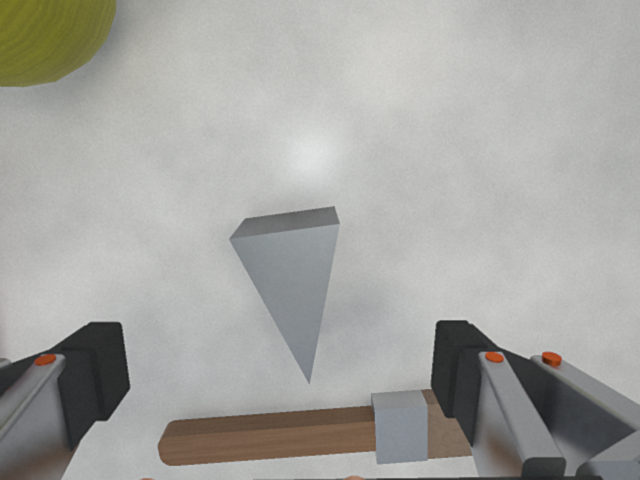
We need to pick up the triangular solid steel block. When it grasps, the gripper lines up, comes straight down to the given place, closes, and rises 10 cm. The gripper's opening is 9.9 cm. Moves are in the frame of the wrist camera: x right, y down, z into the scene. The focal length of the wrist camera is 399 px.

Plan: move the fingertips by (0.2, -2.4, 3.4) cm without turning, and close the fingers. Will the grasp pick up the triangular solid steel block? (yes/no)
yes

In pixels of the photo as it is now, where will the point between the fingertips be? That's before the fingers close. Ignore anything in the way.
(294, 272)

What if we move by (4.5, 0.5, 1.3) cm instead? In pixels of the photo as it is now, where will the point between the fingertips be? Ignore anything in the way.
(411, 359)

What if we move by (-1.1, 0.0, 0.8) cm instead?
(252, 348)
